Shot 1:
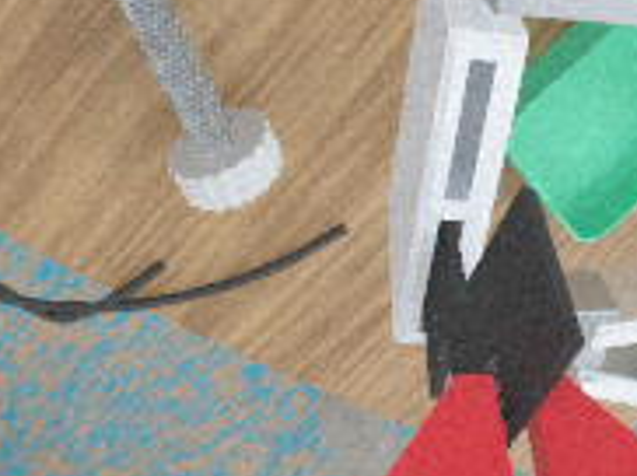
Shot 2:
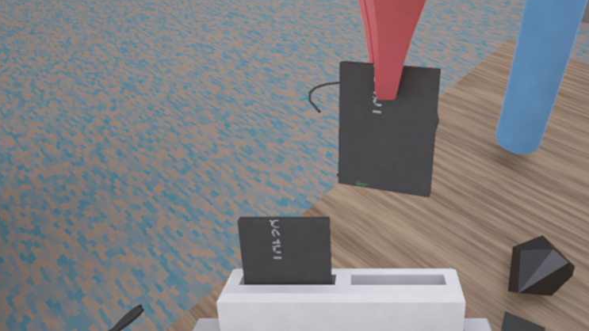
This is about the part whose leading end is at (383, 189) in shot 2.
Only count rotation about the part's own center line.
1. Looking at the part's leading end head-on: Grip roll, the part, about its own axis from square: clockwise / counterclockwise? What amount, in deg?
counterclockwise, 23°
